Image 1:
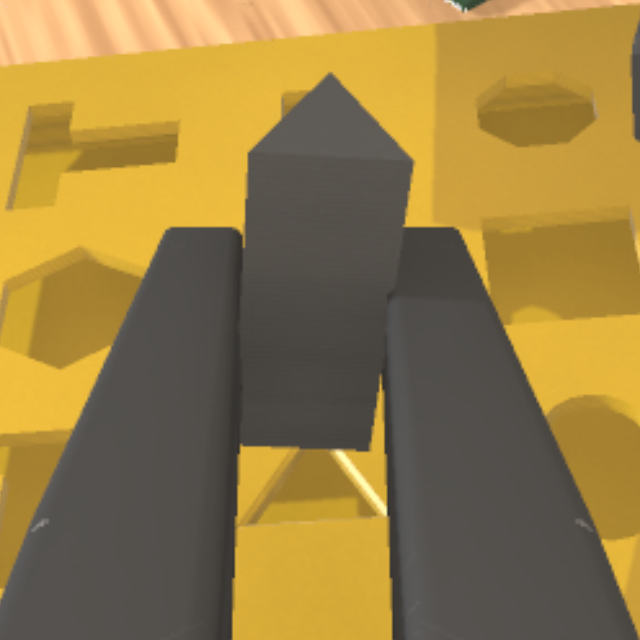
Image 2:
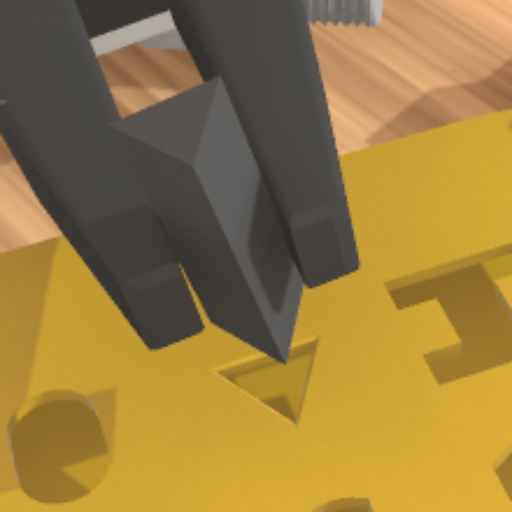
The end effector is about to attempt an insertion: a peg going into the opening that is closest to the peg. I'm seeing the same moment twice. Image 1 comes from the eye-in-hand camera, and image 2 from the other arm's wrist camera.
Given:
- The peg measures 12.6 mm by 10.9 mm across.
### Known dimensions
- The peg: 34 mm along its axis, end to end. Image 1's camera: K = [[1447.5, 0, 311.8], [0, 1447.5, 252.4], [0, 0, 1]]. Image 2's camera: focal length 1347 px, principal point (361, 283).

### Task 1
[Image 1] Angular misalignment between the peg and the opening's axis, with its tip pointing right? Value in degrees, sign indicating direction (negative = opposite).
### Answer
-10.8
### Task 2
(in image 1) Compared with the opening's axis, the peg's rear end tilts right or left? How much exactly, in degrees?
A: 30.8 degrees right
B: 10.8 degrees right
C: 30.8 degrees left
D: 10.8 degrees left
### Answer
B
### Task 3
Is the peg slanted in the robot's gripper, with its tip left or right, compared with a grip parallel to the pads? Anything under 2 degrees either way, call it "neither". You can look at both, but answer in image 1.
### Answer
Left
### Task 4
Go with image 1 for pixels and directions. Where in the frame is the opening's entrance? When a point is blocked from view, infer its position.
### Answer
(314, 484)
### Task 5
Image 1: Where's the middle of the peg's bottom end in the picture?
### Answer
(301, 418)
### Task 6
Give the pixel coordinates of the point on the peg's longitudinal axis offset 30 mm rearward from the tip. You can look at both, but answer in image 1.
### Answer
(326, 171)
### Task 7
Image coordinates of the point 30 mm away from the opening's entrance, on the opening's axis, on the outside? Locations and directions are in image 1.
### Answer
(272, 267)
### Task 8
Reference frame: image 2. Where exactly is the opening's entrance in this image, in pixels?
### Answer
(275, 375)
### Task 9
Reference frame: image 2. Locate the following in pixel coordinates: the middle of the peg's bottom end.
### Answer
(267, 322)
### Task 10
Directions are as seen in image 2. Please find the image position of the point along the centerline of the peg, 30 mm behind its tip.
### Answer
(187, 151)
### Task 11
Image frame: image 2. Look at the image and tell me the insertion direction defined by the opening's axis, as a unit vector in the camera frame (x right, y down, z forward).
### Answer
[0.05, 0.68, 0.73]
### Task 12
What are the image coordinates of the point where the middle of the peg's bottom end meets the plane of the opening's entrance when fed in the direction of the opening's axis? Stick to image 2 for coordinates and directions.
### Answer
(275, 375)
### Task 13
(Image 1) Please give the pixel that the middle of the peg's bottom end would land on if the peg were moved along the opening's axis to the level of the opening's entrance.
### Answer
(314, 484)
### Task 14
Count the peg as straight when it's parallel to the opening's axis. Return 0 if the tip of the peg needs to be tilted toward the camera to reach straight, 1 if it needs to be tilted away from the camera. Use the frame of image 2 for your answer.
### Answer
0
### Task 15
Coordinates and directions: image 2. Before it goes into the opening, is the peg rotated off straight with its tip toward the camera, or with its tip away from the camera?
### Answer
It's rotated with its tip away from the camera.
